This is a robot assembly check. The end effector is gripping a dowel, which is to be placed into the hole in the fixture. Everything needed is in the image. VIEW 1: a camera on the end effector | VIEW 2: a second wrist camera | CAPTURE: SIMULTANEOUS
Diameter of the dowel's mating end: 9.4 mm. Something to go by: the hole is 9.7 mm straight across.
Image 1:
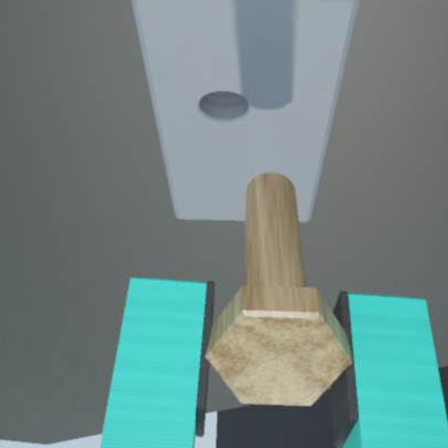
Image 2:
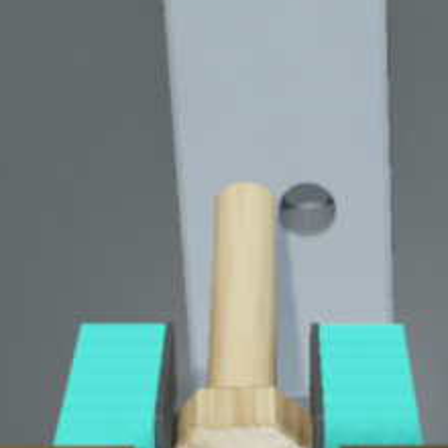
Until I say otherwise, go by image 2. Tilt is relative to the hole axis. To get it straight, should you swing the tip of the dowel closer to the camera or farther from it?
farther
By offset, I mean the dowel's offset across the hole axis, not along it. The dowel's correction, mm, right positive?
10.0 mm
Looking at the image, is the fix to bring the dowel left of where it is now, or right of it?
The fix is to bring it right.
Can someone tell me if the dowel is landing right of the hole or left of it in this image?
It's landing left of it.
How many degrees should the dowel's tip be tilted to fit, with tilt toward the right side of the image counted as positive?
3°
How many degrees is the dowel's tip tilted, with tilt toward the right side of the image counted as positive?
-3°
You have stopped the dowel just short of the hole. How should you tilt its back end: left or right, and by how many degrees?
Left, 3°
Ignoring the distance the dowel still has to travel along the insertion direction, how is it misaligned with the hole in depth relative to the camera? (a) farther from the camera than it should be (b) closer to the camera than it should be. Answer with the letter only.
b
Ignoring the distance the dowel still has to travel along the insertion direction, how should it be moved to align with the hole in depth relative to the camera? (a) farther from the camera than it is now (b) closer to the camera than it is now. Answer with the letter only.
a
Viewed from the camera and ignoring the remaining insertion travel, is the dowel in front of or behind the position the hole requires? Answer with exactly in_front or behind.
in_front
